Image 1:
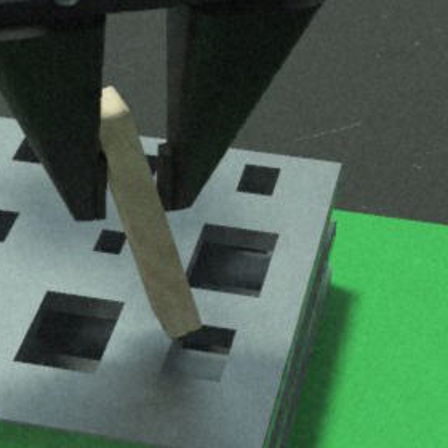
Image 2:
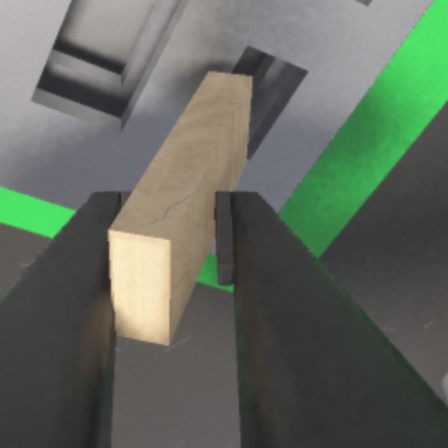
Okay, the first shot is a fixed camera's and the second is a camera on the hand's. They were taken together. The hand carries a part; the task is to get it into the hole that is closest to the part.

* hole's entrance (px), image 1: [198, 351]
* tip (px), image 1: [177, 318]
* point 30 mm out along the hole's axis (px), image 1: [207, 235]
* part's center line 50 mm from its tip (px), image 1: [110, 124]
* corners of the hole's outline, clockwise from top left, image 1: [179, 320], [236, 329], [219, 382], [159, 373]
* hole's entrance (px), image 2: [248, 105]
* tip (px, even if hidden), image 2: [228, 116]
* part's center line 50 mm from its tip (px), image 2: [150, 270]
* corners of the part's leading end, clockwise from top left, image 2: [212, 73], [249, 78], [243, 157], [209, 152]
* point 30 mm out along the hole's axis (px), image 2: [270, 202]
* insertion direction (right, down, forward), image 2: [-0.05, -0.67, 0.74]
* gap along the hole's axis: 7.4 mm
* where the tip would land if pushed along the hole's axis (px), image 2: [224, 95]
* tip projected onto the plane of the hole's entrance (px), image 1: [175, 346]

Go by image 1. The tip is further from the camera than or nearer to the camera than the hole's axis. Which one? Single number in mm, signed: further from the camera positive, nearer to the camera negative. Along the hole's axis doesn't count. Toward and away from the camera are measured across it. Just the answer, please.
1.0

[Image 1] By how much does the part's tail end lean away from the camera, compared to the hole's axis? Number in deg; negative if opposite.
2

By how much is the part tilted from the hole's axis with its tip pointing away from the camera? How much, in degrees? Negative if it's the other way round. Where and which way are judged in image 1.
-2

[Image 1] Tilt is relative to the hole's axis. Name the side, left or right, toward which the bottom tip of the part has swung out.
right

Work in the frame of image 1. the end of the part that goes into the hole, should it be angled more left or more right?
left

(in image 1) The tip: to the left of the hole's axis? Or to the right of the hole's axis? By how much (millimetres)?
left, 5.4 mm

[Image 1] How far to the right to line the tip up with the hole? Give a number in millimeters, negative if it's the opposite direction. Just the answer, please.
5.4

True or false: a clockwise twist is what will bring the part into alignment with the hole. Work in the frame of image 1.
True

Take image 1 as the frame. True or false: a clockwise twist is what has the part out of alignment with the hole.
False
